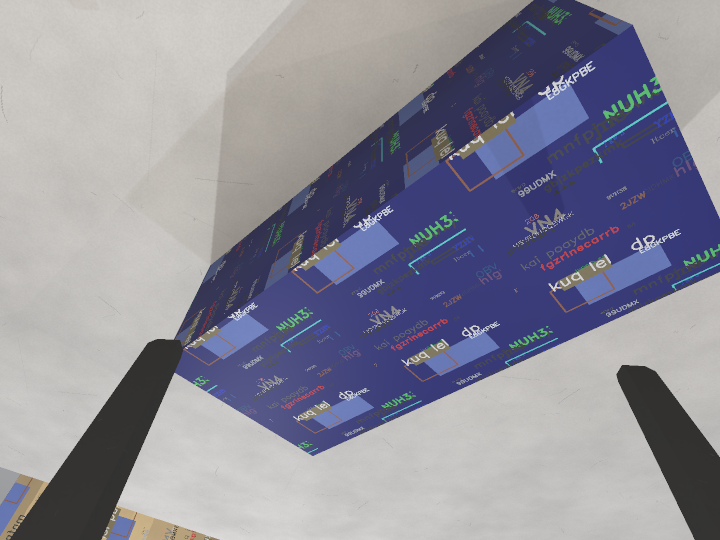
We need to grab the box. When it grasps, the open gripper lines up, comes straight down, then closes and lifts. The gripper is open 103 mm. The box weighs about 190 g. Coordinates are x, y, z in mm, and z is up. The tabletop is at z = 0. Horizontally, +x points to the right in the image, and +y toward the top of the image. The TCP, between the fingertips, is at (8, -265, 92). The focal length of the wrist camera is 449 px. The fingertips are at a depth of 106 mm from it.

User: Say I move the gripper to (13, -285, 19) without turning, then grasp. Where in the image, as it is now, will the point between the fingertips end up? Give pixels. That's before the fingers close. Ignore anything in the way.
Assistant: (404, 247)

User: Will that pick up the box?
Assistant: No.

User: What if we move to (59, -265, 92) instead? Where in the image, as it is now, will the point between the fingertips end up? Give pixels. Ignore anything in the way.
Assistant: (621, 363)

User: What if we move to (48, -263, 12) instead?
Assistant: (500, 192)
